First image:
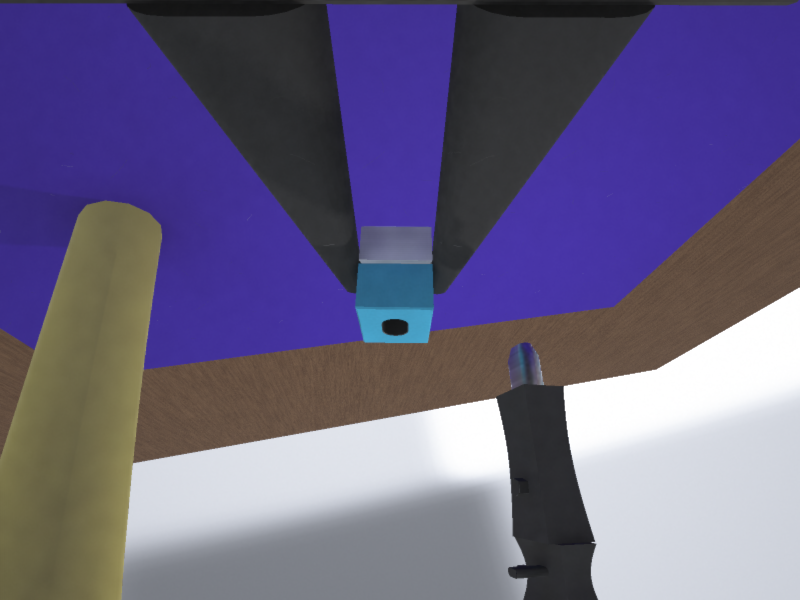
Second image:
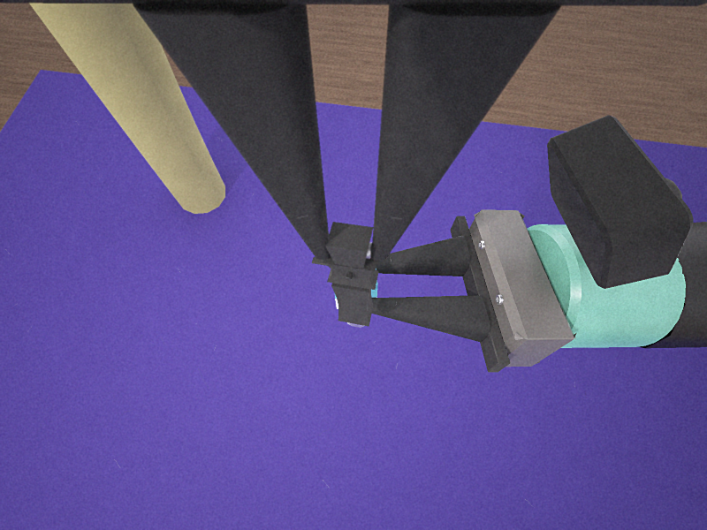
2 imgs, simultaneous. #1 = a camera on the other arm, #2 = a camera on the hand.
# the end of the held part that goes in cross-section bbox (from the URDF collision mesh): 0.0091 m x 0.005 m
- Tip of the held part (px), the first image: (520, 346)
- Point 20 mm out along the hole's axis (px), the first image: (393, 409)
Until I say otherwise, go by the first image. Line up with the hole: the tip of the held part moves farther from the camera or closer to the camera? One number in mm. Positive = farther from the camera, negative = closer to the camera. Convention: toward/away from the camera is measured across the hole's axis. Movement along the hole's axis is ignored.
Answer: -5.0
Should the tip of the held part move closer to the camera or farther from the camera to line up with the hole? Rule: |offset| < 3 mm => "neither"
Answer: Closer
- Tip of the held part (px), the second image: (356, 323)
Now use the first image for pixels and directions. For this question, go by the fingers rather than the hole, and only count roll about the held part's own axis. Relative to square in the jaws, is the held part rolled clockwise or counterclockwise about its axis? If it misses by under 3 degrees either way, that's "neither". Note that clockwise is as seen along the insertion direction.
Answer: Clockwise
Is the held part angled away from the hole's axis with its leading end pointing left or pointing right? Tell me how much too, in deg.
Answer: Left, 1 degree
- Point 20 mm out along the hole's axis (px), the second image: (354, 247)
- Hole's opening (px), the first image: (395, 327)
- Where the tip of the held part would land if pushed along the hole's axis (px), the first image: (518, 329)
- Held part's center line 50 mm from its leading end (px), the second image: (351, 260)
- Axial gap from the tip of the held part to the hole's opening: 4.5 mm
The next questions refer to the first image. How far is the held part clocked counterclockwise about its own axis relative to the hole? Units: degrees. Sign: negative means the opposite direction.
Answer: -14
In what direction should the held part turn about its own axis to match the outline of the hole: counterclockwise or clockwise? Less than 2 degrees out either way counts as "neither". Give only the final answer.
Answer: Counterclockwise
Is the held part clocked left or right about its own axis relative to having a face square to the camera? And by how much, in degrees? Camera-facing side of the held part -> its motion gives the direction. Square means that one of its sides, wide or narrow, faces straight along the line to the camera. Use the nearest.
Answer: Right, 33 degrees
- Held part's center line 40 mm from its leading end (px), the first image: (551, 539)
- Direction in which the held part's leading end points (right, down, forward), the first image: [-0.01, -0.90, 0.44]
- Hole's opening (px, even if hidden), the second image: (355, 271)
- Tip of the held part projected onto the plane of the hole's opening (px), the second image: (357, 327)
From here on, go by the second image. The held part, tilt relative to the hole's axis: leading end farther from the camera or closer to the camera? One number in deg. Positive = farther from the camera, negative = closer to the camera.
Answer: 1
